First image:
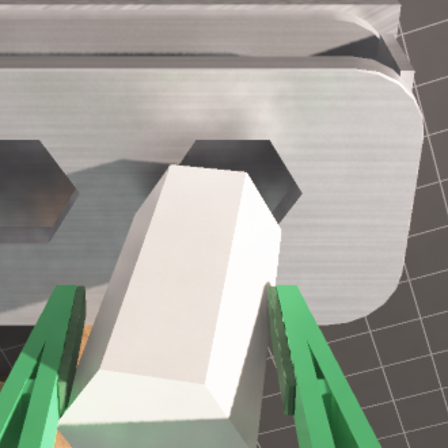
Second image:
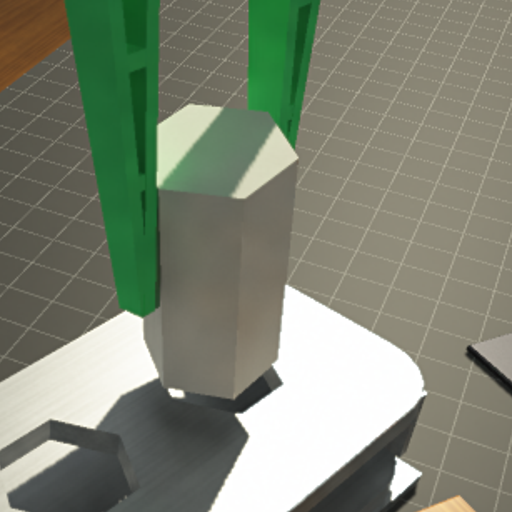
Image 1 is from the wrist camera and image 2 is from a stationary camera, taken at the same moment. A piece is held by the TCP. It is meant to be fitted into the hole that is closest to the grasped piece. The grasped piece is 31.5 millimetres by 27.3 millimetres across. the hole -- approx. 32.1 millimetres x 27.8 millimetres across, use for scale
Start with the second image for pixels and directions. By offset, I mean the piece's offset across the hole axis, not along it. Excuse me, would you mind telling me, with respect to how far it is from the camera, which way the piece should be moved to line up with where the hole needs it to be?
Farther from the camera
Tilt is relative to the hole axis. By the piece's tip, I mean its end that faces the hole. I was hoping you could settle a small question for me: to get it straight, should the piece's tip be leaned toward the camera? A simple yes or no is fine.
Yes
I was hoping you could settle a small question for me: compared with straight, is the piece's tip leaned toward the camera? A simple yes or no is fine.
No
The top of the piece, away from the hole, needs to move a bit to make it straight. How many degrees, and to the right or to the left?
5° to the right
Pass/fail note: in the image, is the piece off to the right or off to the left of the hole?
Off to the left
